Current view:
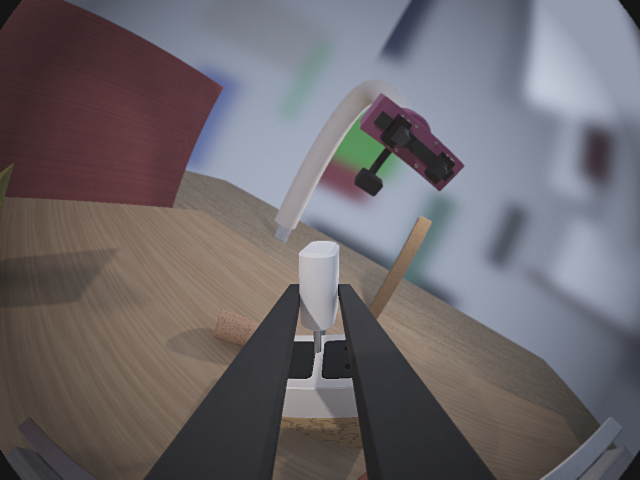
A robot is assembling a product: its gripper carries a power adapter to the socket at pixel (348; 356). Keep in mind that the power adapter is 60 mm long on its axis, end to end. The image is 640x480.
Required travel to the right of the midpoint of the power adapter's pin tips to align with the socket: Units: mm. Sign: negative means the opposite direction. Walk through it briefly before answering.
Tip at [320, 342], socket at [348, 356]
Gap along the axis ≈ 12.1 mm
Pushed straight in, it lands at [321, 357]
Its miss has a component of 26.8 px to the left
Scale that way ≈ 1.59 px/mm
Offset = 26.8 / 1.59 = 16.9 mm
Final answer: 16.9
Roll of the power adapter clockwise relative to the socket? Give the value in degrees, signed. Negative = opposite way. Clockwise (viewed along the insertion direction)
6
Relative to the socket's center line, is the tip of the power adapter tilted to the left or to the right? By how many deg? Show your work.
Tip at [320, 342]
50 mm back along its center line: [320, 264]
If it were straight, that would be at [312, 264]
The difference has a component of 7.5 px to the right
At about 1.86 px/mm, that's 7.5 / 1.86 = 4.0 mm
Its back end leans asin(4.0 / 50) = 5° that way, so its tip points to the left
Final answer: 5° left
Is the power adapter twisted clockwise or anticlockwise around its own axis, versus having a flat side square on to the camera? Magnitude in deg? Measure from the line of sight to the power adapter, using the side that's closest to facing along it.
10° clockwise
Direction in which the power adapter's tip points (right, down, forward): [0.00, 0.99, 0.17]
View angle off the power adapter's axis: 56°
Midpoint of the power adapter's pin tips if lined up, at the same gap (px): [348, 341]
